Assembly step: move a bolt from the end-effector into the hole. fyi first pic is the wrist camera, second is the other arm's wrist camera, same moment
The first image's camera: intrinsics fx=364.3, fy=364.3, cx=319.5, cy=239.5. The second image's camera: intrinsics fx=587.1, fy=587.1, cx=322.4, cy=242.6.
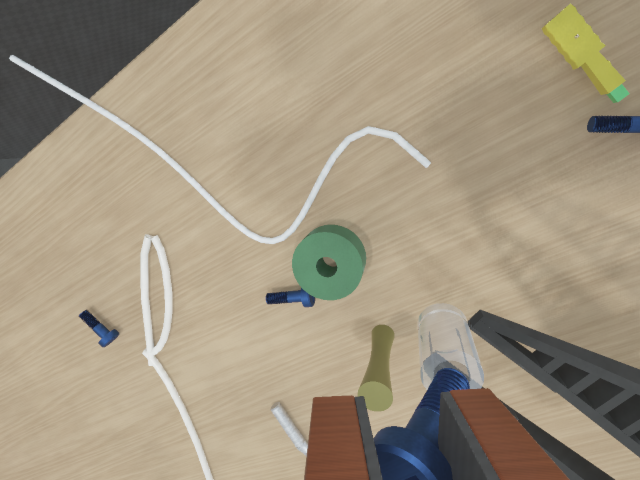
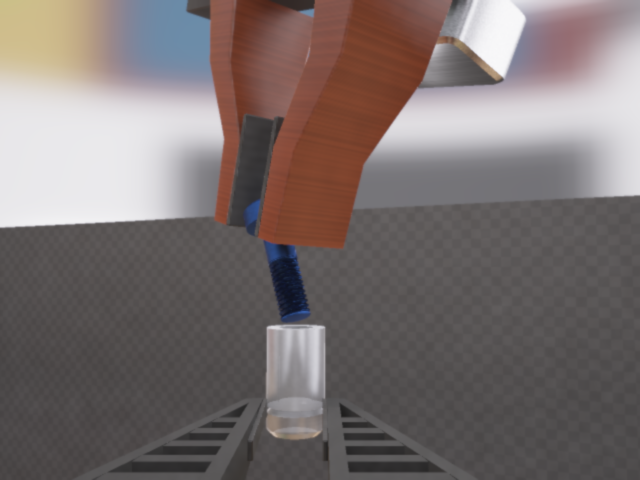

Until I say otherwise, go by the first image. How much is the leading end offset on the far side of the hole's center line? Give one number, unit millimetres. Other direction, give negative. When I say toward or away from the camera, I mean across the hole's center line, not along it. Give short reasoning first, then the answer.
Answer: The first image: leading end at (452,382), hole at (451,376)
The second image: leading end at (296,318), hole at (296,327)
Let g be the gap along the axis, d the offset away from the first image's camera, and s the offset to the right in the first image
s ≈ 0.0 mm
In the first image it looks 1.3 mm out along the axis: 0.59 g + 0.81 d = 1.3
In the second image it looks 2.3 mm out along the axis: 1.0 g - 0.06 d - 0.06 s = 2.3
Solving: g = 2.3 mm, d = -0.1 mm
Final answer: -0.1

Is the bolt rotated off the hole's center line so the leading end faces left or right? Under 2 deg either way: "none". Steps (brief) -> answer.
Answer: Leading end at (452,382)
20 mm back along its center line: (423,441)
If it were straight, that would be at (465,453)
The difference has a component of 40.8 px left
At about 5.58 px/mm, that's 40.8 / 5.58 = 7.3 mm
Its rear end leans asin(7.3 / 20) = 21° that way, so its leading end points right
Final answer: right
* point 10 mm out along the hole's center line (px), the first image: (457,405)
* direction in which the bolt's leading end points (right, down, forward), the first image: [0.57, -0.26, 0.78]
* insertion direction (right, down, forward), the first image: [0.22, -0.28, 0.93]
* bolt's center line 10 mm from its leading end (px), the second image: (287,281)
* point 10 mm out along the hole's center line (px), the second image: (296,287)
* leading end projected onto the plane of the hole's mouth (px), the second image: (296,327)
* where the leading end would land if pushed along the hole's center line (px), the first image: (451,376)

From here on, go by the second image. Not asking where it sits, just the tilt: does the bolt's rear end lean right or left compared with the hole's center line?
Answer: left

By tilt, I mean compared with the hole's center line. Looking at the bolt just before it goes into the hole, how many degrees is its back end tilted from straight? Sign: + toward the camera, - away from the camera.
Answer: -18°
